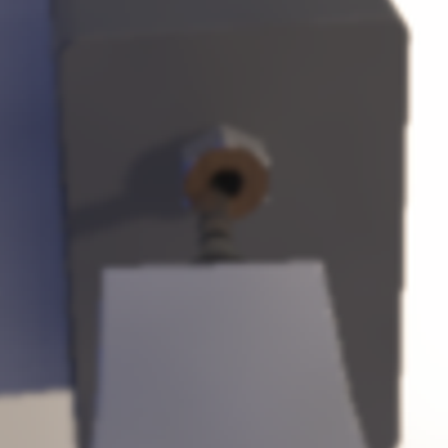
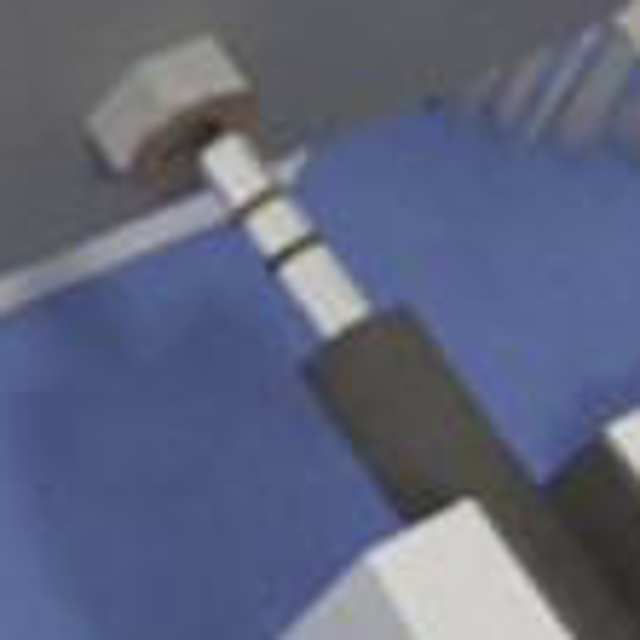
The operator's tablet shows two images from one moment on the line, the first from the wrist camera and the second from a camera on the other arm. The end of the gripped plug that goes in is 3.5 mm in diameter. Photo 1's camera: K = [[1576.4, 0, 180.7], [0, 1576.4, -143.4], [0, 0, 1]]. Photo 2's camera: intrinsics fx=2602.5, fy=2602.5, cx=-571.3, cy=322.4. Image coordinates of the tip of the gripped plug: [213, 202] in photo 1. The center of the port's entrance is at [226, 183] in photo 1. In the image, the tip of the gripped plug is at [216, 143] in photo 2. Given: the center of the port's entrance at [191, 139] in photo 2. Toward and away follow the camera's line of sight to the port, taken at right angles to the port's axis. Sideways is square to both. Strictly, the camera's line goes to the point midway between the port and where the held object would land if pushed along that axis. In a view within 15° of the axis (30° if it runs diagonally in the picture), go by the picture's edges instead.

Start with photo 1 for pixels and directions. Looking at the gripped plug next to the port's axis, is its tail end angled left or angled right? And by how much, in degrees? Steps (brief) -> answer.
Tip at [213, 202]
10 mm back along its center line: [217, 259]
If it were straight, that would be at [227, 254]
The difference has a component of 11.6 px left
At about 10.09 px/mm, that's 11.6 / 10.09 = 1.1 mm
Its tail end leans asin(1.1 / 10) = 6° that way, so its tip points right
Answer: 6 degrees left
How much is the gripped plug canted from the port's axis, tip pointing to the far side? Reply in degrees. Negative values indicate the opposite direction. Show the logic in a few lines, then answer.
If it were straight, the gripped plug would be seen about 32° from end-on
It's seen about 34° from end-on
Its tail end leans 34 - 32 = 2° to the far side, so its tip points to the near side
Answer: -2
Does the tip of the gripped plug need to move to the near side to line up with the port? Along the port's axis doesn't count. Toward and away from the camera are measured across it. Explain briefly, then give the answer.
Photo 1: tip at [213, 202], port at [226, 183]
Photo 2: tip at [216, 143], port at [191, 139]
Let g be the gap along the axis, d the offset away from photo 1's camera, and s the offset to the right in photo 1
s ≈ -1.8 mm
In photo 1 it looks 1.5 mm out along the axis: 0.52 g + 0.86 d + 0.01 s = 1.5
In photo 2 it looks 1.0 mm out along the axis: 0.93 g + 0.1 d - 0.36 s = 1.0
Solving: g = 0.2 mm, d = 1.6 mm
Answer: yes
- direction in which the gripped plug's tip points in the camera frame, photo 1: [-0.01, -0.36, 0.93]
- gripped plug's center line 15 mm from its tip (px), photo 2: [362, 351]
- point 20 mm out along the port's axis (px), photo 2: [386, 413]
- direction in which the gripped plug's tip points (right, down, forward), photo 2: [-0.45, -0.82, 0.35]
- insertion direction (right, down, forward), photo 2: [-0.41, -0.79, 0.46]
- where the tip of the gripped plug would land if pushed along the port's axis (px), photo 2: [214, 140]
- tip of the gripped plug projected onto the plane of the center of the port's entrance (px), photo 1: [213, 200]
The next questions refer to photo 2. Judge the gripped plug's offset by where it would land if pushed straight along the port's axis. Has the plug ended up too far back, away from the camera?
Yes
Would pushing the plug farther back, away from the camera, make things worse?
Yes
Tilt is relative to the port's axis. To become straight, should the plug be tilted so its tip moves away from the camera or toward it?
It should be tilted so its tip moves away from the camera.
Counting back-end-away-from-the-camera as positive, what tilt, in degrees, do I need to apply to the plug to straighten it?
-7 degrees
